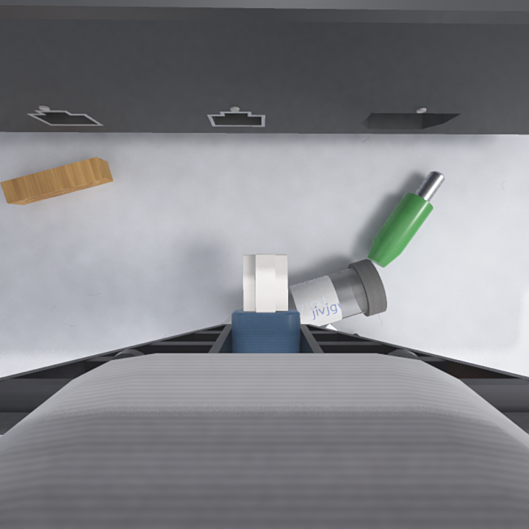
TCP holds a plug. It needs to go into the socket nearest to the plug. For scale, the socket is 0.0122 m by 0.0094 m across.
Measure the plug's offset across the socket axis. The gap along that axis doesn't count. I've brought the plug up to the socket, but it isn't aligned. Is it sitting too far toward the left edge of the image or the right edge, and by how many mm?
The right edge, 7 mm
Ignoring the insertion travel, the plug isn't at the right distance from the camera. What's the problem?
It's too far from the camera.
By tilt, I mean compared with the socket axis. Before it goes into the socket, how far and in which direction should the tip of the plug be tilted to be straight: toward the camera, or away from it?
9.4° toward the camera
